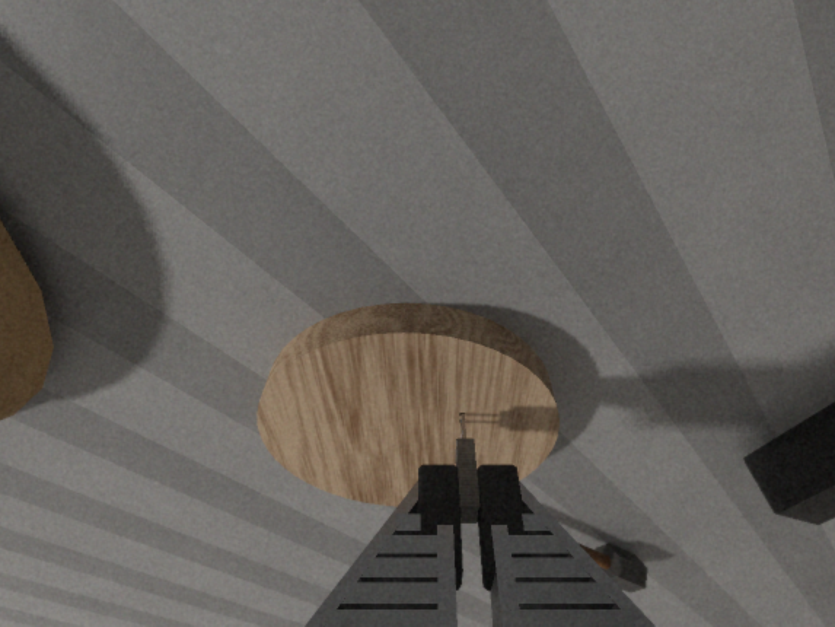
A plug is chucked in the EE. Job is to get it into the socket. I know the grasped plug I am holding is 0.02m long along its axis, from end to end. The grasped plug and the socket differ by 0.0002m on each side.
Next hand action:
It's lined up and straight, so push it straight in.
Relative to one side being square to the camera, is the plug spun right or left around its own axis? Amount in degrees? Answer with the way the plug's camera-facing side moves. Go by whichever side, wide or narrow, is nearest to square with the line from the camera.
Hard to tell from this view: somewhere between 8° left and 30° right. A closer look or another angle would help.
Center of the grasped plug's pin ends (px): [462, 418]
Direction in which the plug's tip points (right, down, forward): [0.00, -0.62, 0.79]
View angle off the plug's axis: 56°
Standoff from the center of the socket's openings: 0.2 mm
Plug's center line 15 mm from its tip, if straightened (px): [467, 488]
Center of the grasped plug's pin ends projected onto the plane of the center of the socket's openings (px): [462, 417]
